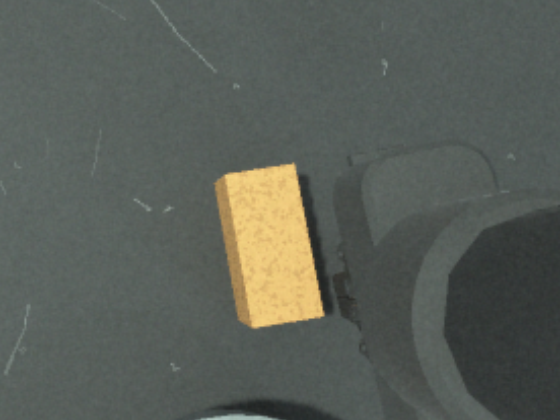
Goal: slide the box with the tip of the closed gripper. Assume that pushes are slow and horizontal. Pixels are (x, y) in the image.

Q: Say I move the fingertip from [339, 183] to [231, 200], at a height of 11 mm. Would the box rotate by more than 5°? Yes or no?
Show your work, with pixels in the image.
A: In the image, it goes mostly left.
The center of mass is at [265, 245].
The push's line passes above the center of mass.
Pushing left, above the center of mass, turns it counterclockwise.
Answer: Yes
